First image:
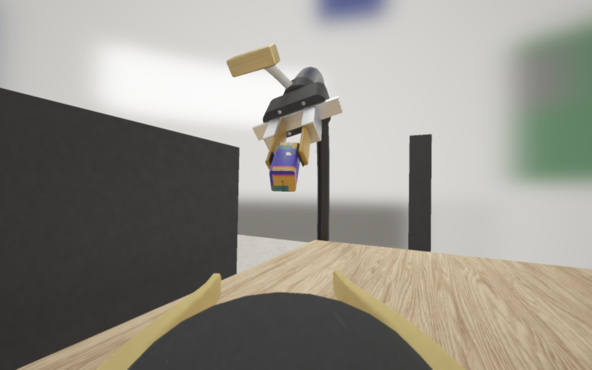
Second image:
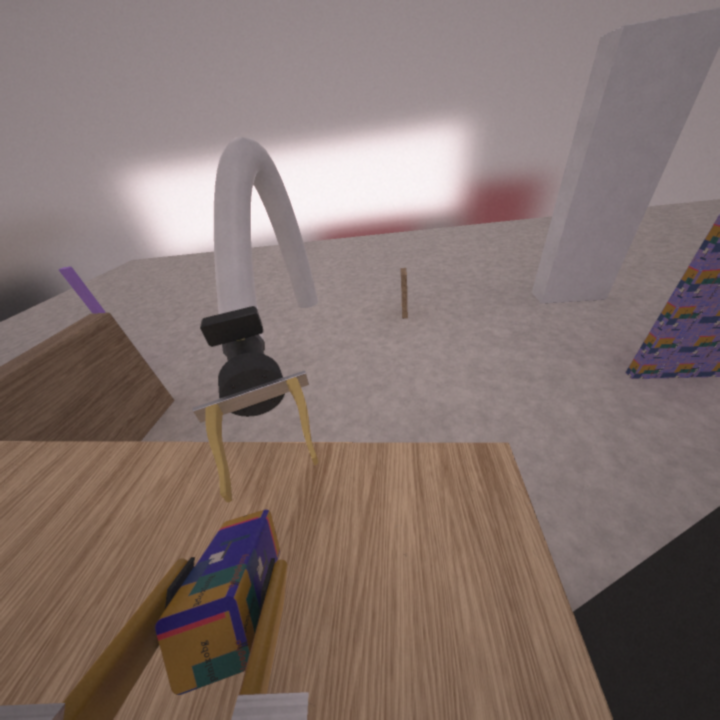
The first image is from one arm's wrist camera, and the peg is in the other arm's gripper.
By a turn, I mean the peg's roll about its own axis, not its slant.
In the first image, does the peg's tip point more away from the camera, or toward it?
Toward
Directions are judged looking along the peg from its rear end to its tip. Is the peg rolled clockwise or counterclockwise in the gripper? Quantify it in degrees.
Counterclockwise, 19°
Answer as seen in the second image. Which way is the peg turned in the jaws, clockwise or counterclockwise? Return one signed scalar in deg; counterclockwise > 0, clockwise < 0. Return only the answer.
19
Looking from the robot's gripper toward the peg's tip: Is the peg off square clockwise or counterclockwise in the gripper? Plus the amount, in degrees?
Counterclockwise, 19°
